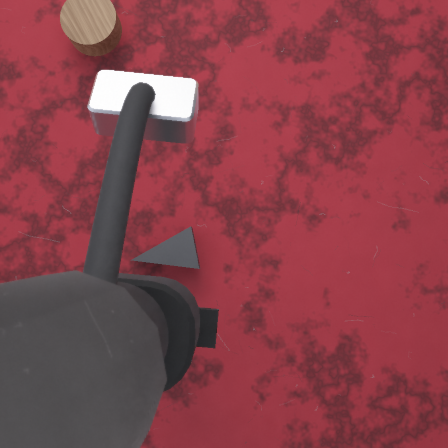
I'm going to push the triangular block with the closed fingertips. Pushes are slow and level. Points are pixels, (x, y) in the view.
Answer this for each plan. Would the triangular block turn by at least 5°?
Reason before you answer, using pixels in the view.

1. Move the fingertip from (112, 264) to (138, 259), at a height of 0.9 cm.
Center of mass: (174, 251)
The line of the push goes through the center of mass.
That leaves almost no lever to turn it.
Answer: No
